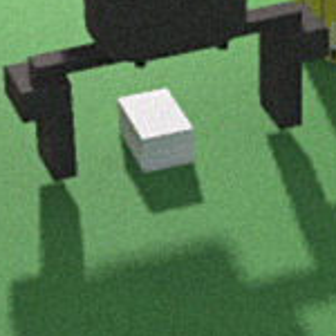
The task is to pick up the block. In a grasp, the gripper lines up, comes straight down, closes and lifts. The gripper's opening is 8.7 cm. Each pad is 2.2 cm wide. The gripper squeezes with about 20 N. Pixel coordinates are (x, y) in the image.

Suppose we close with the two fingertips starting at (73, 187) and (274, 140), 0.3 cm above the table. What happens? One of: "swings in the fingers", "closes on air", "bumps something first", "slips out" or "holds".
holds
